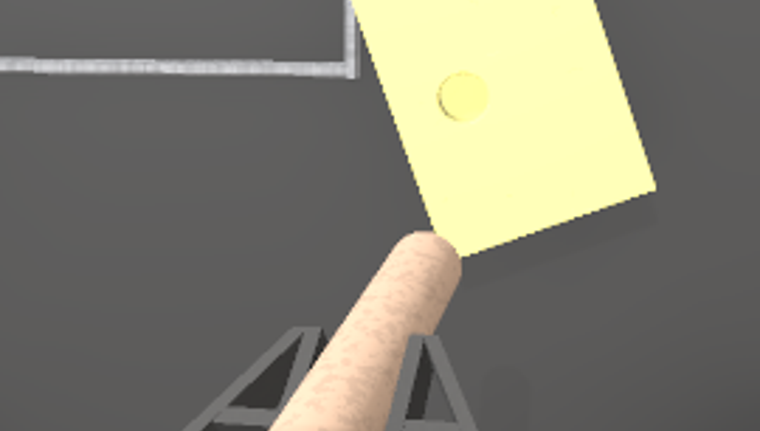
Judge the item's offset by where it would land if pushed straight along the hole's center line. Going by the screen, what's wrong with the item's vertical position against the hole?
It's low

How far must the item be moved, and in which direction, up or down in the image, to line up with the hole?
7.9 mm up

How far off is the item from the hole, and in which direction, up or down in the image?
7.9 mm down

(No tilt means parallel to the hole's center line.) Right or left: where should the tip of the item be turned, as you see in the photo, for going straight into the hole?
left

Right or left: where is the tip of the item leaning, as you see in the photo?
right

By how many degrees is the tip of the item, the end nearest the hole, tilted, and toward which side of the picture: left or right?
8° to the right

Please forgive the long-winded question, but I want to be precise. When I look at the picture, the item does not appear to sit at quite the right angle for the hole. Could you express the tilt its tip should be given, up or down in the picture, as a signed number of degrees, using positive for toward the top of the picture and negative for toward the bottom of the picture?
-5°

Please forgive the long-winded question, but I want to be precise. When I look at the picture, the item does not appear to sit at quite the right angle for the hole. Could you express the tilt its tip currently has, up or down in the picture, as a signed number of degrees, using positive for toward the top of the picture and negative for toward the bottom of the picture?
+5°
